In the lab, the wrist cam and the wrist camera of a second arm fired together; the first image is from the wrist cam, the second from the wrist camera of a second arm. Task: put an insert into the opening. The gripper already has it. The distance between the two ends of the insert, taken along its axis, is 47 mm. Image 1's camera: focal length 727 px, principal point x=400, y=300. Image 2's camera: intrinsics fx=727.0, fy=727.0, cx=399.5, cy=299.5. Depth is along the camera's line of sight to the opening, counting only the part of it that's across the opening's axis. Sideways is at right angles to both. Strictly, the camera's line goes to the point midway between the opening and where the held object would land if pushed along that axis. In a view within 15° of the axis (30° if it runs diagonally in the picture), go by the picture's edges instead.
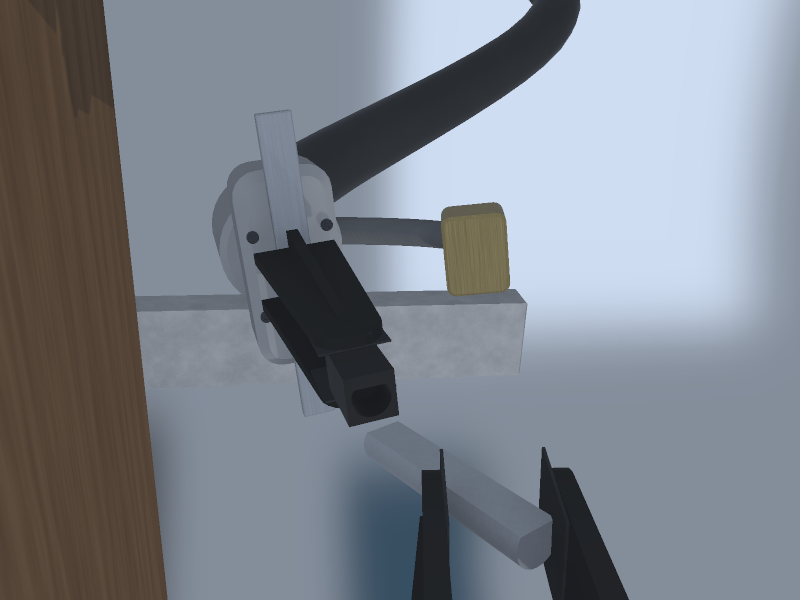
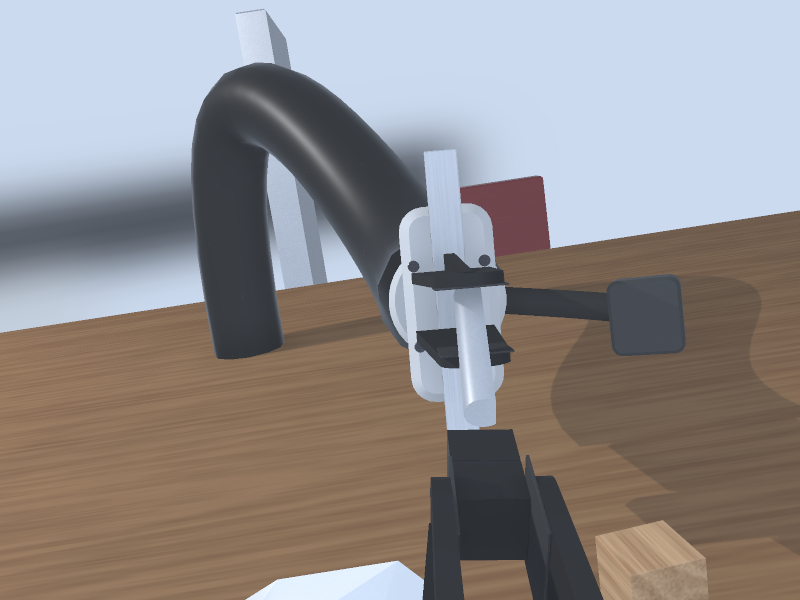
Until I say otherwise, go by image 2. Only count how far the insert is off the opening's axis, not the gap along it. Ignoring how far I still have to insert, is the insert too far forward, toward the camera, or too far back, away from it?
It's too far back.

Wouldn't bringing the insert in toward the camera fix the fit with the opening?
Yes

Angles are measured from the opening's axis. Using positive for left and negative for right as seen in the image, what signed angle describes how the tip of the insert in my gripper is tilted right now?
3°

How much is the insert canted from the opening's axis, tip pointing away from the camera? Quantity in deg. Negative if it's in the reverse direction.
+18

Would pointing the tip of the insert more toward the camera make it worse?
No

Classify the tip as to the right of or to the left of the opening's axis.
right

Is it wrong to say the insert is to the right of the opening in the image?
No

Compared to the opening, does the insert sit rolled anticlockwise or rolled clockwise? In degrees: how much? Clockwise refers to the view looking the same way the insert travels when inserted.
clockwise, 4°

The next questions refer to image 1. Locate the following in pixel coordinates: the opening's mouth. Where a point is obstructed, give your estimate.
x=371, y=398

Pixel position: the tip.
x=383, y=438

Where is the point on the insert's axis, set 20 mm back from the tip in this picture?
x=439, y=476

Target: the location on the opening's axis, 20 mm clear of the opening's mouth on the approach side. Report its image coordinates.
x=394, y=434

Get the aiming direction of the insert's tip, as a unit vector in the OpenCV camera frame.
[-0.58, -0.23, 0.78]

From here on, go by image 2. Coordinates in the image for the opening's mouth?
x=479, y=457

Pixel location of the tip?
x=484, y=413

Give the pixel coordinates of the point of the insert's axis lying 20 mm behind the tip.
x=477, y=357

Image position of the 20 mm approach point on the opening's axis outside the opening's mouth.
x=471, y=411

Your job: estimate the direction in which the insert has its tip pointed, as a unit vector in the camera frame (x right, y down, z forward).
[0.00, 0.63, -0.78]

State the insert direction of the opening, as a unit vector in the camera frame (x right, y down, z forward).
[-0.01, 0.35, -0.94]

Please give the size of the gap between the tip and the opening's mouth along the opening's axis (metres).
0.0266 m

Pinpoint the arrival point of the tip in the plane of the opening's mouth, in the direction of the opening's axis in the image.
x=496, y=474

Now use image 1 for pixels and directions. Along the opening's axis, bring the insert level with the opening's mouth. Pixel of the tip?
x=354, y=388

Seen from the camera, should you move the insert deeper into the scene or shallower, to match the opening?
Deeper

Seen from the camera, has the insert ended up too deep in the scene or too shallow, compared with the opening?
Too shallow
